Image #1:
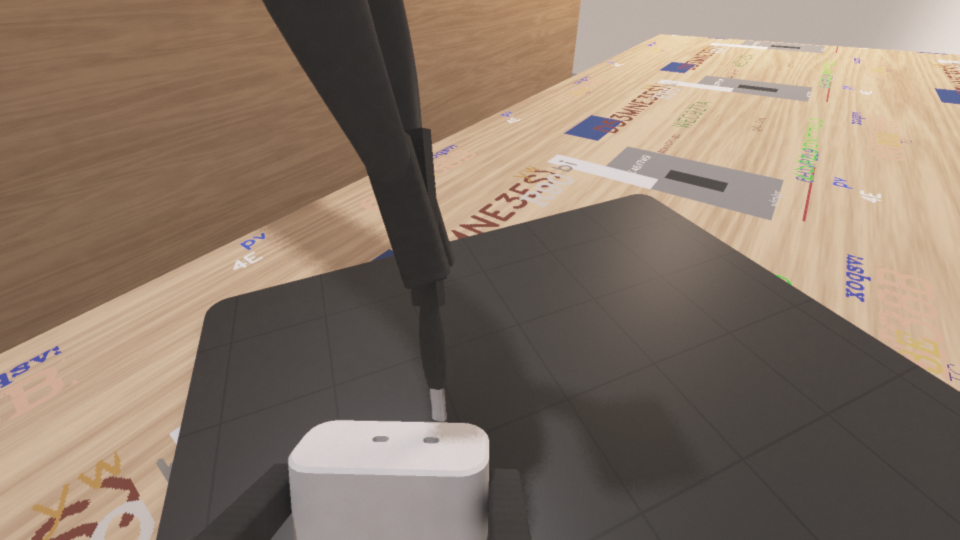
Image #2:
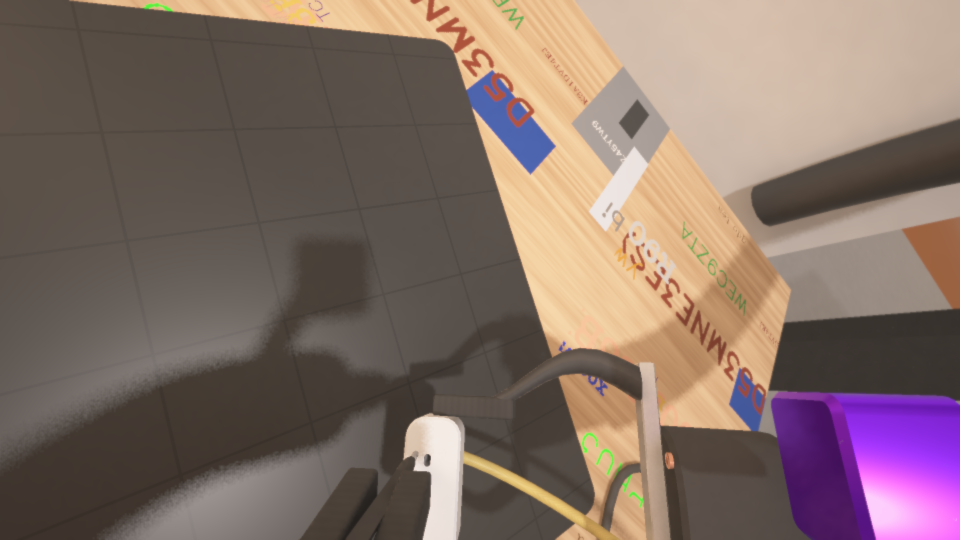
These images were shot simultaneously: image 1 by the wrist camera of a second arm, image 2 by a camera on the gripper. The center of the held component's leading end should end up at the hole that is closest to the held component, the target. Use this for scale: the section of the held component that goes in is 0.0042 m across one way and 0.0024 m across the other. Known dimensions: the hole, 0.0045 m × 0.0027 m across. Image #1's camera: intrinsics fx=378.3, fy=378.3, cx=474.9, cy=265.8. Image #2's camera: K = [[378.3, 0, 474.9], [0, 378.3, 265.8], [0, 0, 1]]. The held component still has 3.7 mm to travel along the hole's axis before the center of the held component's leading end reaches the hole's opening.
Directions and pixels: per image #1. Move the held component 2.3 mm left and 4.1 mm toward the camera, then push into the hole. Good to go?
No. Swing the held component's rear end 4.6° right, pivoting on its leading end. Twist it 25.4° counterclockwise, as seen from its rear end. Then make that move, and slide it straight in.
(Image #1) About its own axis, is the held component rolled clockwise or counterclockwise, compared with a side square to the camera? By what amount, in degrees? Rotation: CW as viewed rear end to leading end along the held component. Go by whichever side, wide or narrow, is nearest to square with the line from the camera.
Clockwise, 35.0°
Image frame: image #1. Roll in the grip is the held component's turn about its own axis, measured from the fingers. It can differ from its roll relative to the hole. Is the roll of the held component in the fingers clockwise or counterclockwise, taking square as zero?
Clockwise
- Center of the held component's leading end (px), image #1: (439, 418)
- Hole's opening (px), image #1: (431, 440)
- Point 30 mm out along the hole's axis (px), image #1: (430, 332)
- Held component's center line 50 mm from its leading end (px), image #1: (422, 240)
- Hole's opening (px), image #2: (427, 460)
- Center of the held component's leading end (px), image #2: (414, 456)
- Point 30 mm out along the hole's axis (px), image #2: (411, 478)
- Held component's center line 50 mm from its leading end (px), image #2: (380, 508)
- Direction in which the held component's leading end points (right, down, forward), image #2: [0.01, 0.23, 0.97]
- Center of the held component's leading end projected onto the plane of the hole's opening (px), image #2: (416, 454)
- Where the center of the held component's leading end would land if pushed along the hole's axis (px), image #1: (439, 430)
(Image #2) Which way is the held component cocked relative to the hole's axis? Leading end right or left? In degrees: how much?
Left, 1.8°
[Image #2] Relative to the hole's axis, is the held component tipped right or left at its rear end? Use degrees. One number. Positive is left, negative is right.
-1.8
